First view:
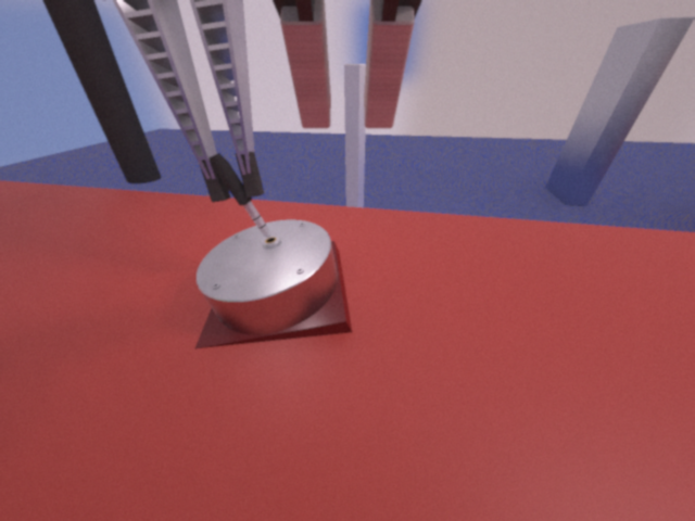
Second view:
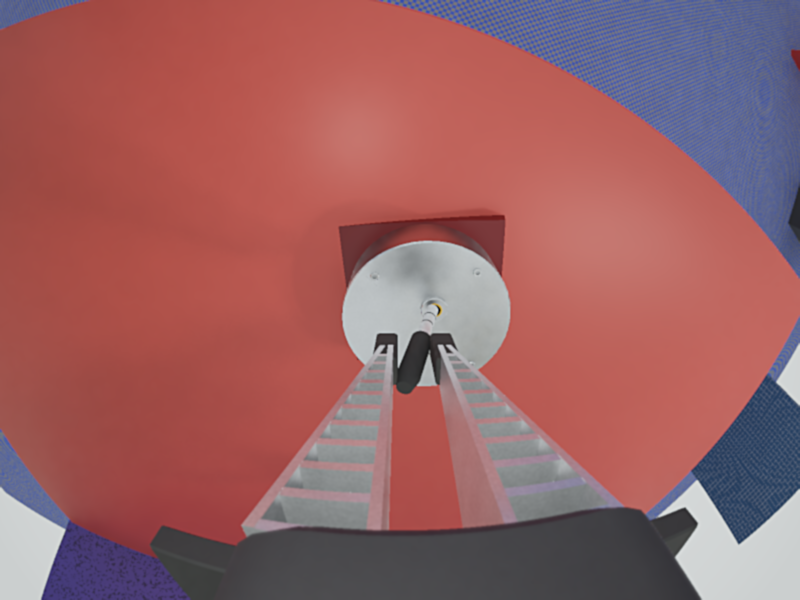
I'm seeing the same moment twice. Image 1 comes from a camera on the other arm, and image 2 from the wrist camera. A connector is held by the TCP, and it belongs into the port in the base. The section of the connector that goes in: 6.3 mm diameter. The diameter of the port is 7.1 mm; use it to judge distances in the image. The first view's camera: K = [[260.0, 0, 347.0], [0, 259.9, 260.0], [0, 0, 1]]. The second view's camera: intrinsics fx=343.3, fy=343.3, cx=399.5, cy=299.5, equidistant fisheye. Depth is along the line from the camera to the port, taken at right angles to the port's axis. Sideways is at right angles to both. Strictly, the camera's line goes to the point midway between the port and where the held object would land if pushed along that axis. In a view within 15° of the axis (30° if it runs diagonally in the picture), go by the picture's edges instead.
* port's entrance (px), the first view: (270, 240)
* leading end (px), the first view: (268, 235)
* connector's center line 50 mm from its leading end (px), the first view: (228, 175)
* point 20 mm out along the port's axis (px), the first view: (262, 217)
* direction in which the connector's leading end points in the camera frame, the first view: [0.36, 0.74, 0.57]
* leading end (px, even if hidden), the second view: (432, 309)
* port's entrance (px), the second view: (434, 310)
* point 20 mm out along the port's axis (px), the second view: (437, 330)
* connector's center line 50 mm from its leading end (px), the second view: (412, 366)
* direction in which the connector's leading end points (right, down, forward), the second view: [0.25, -0.46, 0.85]
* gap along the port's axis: 2.8 mm
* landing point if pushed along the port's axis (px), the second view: (432, 306)
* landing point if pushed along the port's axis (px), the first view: (269, 238)

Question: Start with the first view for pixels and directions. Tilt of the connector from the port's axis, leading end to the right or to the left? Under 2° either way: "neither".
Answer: right

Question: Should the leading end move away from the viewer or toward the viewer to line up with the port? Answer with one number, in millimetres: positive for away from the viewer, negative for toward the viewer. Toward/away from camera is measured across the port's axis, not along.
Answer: -2.9

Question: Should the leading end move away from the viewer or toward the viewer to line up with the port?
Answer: toward

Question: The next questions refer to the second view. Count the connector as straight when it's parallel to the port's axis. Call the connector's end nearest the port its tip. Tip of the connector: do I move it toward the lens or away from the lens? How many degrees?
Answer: Toward the lens, 3°

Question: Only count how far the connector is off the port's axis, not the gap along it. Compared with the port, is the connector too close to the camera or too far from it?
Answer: Too close
